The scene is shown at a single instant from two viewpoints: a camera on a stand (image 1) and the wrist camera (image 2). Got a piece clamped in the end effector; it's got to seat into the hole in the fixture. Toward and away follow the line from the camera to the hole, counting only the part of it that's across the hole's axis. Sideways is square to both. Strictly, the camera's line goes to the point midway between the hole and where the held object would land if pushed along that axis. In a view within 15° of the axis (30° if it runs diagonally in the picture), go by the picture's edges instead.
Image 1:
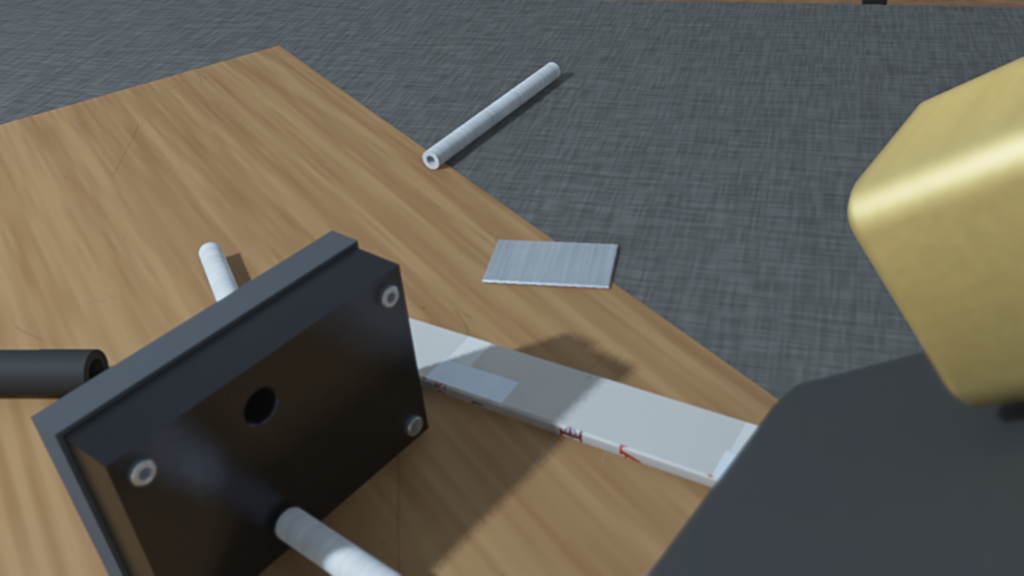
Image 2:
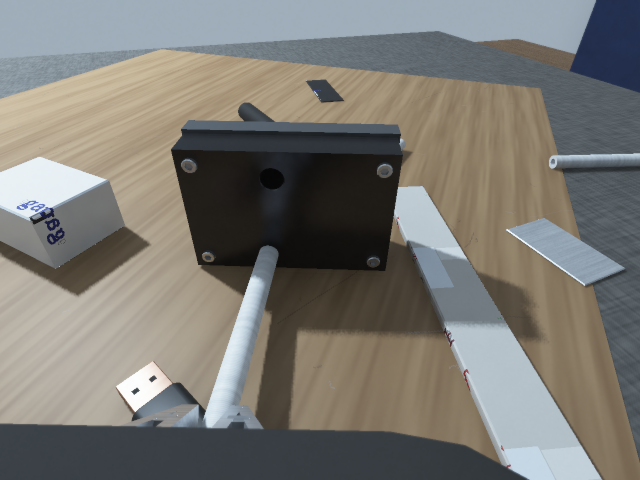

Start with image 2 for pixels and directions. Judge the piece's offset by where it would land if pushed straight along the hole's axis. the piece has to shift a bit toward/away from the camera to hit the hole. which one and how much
toward, 31.8 mm
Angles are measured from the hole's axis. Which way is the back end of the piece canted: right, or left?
It's canted left.
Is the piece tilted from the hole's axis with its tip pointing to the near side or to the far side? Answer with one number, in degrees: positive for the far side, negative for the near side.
2
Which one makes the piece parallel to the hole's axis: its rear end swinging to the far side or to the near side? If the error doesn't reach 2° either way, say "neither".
Far side
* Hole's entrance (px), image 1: (261, 406)
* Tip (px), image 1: (289, 523)
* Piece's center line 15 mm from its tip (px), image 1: (332, 552)
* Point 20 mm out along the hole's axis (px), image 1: (325, 443)
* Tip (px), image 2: (268, 253)
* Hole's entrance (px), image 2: (271, 179)
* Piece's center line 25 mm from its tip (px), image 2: (255, 297)
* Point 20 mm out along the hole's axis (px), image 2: (262, 211)
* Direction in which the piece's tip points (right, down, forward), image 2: [0.08, -0.56, 0.83]
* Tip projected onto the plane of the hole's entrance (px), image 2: (269, 250)
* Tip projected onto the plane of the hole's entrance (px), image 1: (284, 519)
